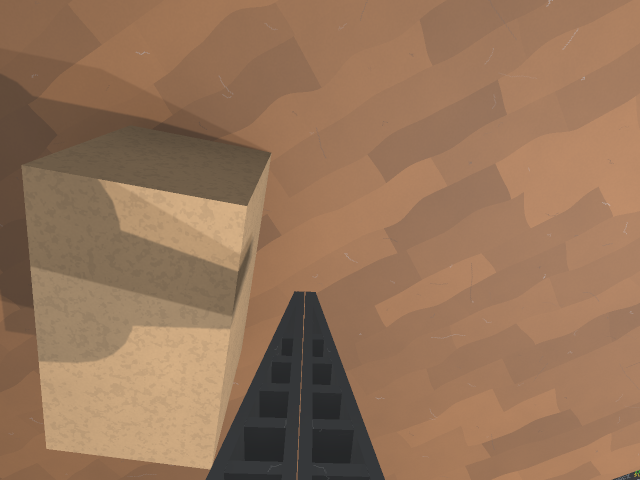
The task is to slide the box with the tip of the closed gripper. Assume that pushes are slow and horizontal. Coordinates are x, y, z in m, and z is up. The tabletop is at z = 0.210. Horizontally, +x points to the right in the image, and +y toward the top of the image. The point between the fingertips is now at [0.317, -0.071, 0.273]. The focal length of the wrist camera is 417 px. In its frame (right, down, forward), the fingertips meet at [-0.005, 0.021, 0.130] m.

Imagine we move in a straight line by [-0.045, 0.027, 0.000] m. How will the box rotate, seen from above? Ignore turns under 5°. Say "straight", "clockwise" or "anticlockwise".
anticlockwise

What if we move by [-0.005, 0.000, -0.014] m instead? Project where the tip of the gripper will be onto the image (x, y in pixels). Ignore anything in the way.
[290, 283]

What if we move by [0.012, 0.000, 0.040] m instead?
[352, 403]

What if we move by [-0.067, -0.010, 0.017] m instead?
[67, 371]

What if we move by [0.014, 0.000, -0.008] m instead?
[347, 293]
